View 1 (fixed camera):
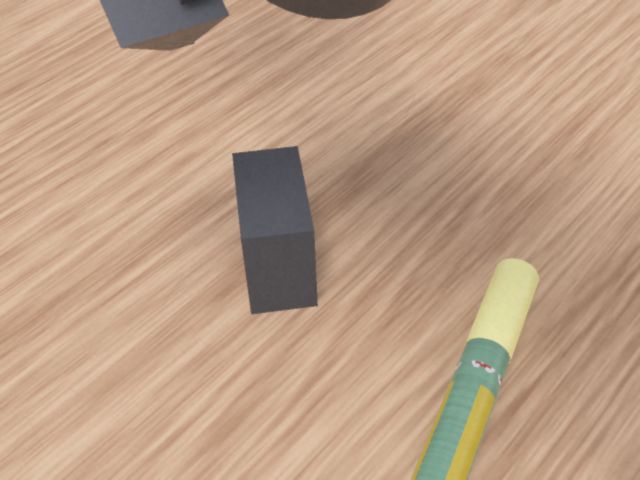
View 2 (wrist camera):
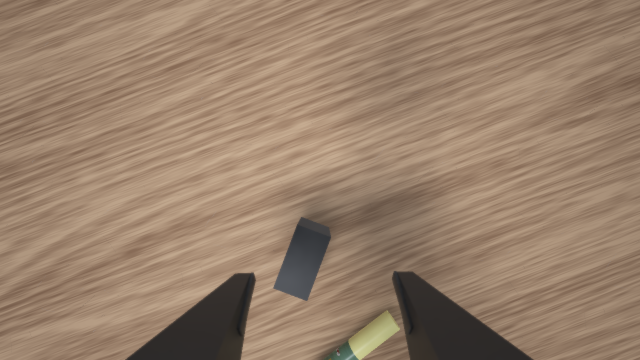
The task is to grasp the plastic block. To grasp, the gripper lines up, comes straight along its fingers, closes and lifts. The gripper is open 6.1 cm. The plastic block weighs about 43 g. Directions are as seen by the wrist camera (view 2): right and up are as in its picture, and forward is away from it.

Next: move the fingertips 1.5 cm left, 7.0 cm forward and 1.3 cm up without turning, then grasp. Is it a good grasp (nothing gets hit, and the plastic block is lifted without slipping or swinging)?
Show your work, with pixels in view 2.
Open fingertips: (259, 220) and (343, 219)
Their height above the table: 3.1 cm
Way in: clear.
The fingers overlap it by 1.3 cm from their tips.
Width at the pads: 2.6 cm
Once gripped, the pads press on it about 15° from head-on.
Weight: about 43 g
Center of mass: (303, 254)
The pads can hold that.
Answer: Yes
